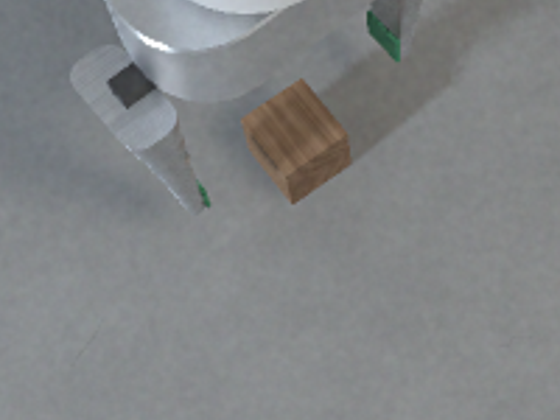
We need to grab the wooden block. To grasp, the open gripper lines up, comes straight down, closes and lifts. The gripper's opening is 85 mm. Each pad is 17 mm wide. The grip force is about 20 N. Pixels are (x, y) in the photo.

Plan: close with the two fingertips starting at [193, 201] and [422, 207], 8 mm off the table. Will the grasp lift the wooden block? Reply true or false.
false
